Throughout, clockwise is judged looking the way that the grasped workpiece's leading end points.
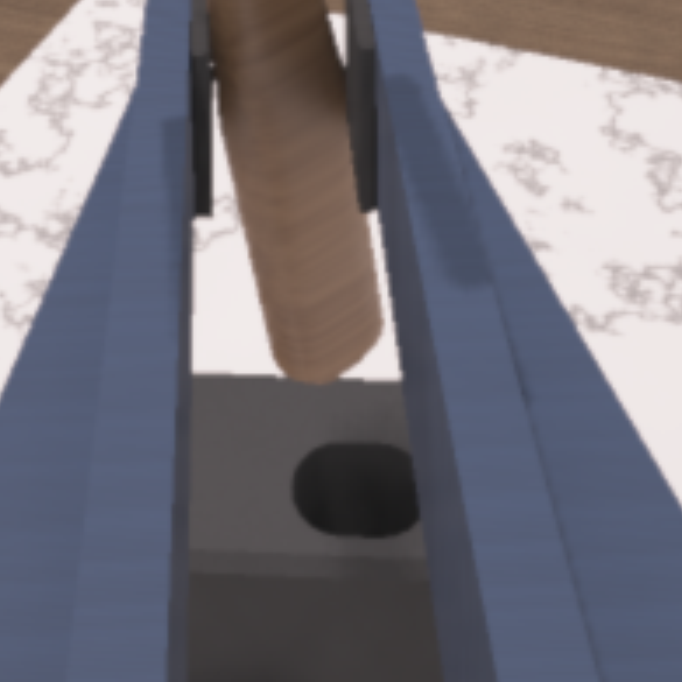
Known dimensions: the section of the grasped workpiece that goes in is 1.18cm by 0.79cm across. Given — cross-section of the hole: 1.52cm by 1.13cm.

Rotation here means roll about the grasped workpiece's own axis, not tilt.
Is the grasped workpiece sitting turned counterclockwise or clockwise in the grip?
Counterclockwise
